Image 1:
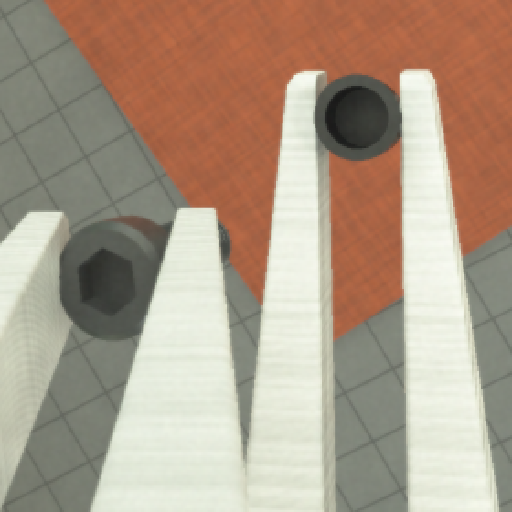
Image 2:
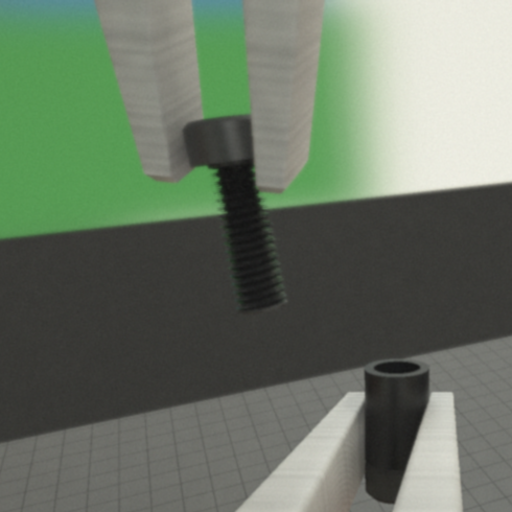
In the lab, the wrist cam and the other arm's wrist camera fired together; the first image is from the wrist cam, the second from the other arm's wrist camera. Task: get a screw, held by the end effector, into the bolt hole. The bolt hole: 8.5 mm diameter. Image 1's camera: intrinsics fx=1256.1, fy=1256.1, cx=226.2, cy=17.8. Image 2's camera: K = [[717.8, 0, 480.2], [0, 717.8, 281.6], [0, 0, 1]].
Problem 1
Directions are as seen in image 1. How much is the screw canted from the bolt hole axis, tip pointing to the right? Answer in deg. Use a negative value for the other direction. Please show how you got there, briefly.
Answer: Tip at (203, 244)
20 mm back along its center line: (141, 268)
If it were straight, that would be at (168, 262)
The difference has a component of 28.0 px to the left
At about 8.86 px/mm, that's 28.0 / 8.86 = 3.2 mm
Its tail end leans asin(3.2 / 20) = 9° that way, so its tip points to the right
Answer: +9

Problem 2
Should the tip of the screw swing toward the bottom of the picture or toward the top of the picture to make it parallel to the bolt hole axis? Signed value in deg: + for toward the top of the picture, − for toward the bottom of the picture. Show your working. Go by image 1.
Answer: Tip at (203, 244)
20 mm back along its center line: (141, 268)
If it were straight, that would be at (168, 262)
The difference has a component of 7.0 px toward the bottom of the picture
At about 9.2 px/mm, that's 7.0 / 9.2 = 0.8 mm
Its tail end leans asin(0.8 / 20) = 2° that way, so its tip points toward the top of the picture
Answer: -2

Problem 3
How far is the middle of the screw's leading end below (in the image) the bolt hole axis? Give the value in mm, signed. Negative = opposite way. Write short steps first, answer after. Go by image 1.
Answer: Tip at (203, 244), bolt hole at (356, 117)
Gap along the axis ≈ 13.4 mm
Pushed straight in, it lands at (221, 235)
Its miss has a component of 118.8 px toward the bottom of the picture
Scale that way ≈ 7.45 px/mm
Offset = 118.8 / 7.45 = 15.9 mm
Answer: +15.9

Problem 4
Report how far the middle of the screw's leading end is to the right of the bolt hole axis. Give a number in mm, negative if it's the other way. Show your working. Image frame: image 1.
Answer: Tip at (203, 244), bolt hole at (356, 117)
Gap along the axis ≈ 13.4 mm
Pushed straight in, it lands at (221, 235)
Its miss has a component of 135.3 px to the left
Scale that way ≈ 7.35 px/mm
Offset = 135.3 / 7.35 = 18.4 mm
Answer: -18.4
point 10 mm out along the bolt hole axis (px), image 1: (351, 117)
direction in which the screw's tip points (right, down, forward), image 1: [0.32, 0.04, 0.95]
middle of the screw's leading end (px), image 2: (263, 308)
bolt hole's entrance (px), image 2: (397, 367)
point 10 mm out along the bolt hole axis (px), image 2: (397, 313)
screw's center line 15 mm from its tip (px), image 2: (243, 213)
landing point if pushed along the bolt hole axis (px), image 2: (265, 390)
